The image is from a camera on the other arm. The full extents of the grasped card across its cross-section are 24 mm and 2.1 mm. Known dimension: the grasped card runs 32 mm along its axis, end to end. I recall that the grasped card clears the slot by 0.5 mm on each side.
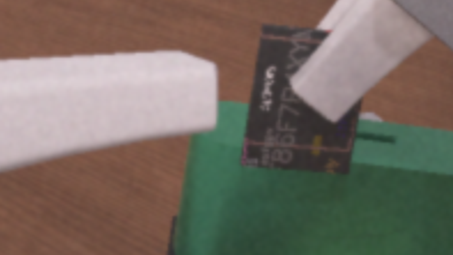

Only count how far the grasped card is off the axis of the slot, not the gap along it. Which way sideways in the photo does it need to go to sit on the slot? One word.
right
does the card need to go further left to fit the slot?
no
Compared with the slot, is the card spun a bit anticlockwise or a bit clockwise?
anticlockwise
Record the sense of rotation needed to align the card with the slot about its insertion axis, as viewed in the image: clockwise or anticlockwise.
clockwise
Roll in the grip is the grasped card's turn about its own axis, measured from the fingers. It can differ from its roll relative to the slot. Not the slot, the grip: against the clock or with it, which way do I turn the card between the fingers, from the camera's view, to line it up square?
with
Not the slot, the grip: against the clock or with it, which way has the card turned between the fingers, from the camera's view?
against
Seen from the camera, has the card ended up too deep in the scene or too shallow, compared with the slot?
Too shallow
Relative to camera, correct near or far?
Far
